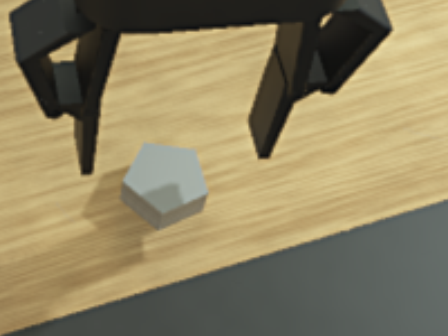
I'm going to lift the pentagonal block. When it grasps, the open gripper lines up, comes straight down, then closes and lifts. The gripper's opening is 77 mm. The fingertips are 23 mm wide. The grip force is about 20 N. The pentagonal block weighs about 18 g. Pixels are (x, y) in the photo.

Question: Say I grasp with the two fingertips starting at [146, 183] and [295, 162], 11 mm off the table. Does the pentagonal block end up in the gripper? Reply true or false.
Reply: false
